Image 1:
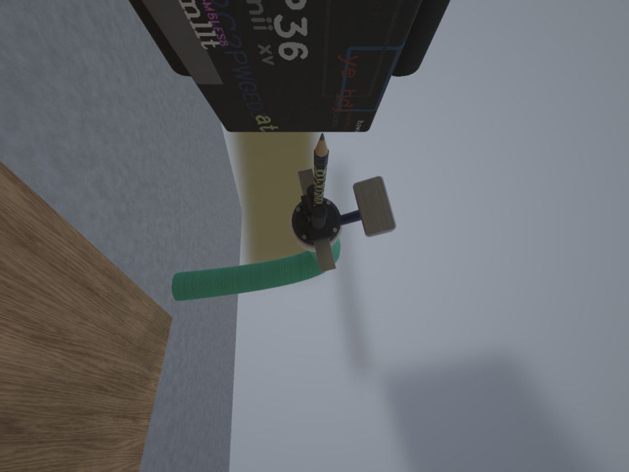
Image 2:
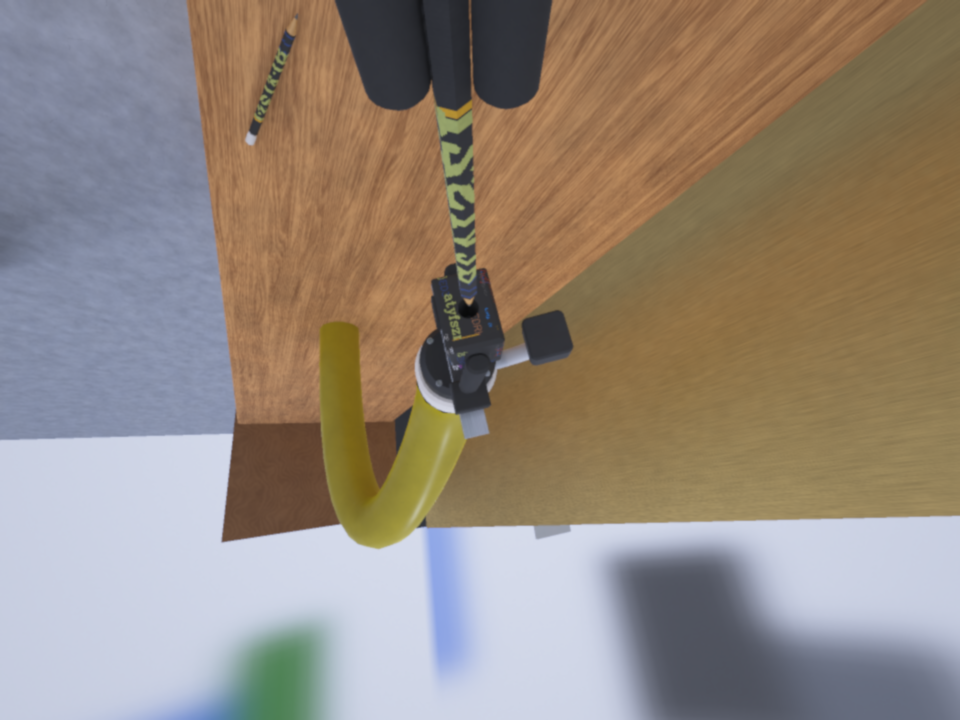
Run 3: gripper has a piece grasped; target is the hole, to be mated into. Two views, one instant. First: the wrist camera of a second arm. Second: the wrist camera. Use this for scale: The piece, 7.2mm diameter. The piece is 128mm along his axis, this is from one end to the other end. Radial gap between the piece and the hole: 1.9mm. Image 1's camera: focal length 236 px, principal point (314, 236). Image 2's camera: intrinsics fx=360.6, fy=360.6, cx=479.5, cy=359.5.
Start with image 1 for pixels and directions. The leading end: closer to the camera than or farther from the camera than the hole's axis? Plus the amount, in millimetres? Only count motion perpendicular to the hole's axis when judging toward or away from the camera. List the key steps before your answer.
Image 1: leading end at (322, 133), hole at (298, 91)
Image 2: leading end at (469, 305), hole at (468, 308)
Let g be the gap along the axis, d the offset away from image 1's camera, and s the offset to the right in image 1
s ≈ 8.2 mm
In image 1 it looks 15.5 mm out along the axis: 0.62 g - 0.78 d + 0.06 s = 15.5
In image 2 it looks 0.6 mm across the axis (right is positive): -0.99 d + 0.11 s = 0.6
Solving: g = 24.6 mm, d = 0.3 mm
Answer: 0.3 mm farther

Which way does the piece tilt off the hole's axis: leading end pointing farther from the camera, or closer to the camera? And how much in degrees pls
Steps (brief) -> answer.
Leading end at (322, 133)
50 mm back along its center line: (319, 178)
If it were straight, that would be at (319, 177)
The difference has a component of 0.3 px closer to the camera
At about 1.55 px/mm, that's 0.3 / 1.55 = 0.2 mm
Its back end leans asin(0.2 / 50) = 0° that way
Answer: 0°

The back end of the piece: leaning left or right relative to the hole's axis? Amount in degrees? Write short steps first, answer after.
Leading end at (322, 133)
50 mm back along its center line: (319, 178)
If it were straight, that would be at (319, 177)
The difference has a component of 0.1 px right
At about 1.6 px/mm, that's 0.1 / 1.6 = 0.1 mm
Its back end leans asin(0.1 / 50) = 0° that way
Answer: 0°
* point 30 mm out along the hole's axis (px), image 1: (303, 141)
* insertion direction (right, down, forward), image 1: [0.00, -0.12, -0.99]
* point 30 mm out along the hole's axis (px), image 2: (465, 283)
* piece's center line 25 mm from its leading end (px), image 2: (467, 280)
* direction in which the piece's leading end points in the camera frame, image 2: [0.00, 0.22, 0.97]
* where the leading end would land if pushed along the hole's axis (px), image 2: (471, 323)
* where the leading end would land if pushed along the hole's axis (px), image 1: (325, 90)
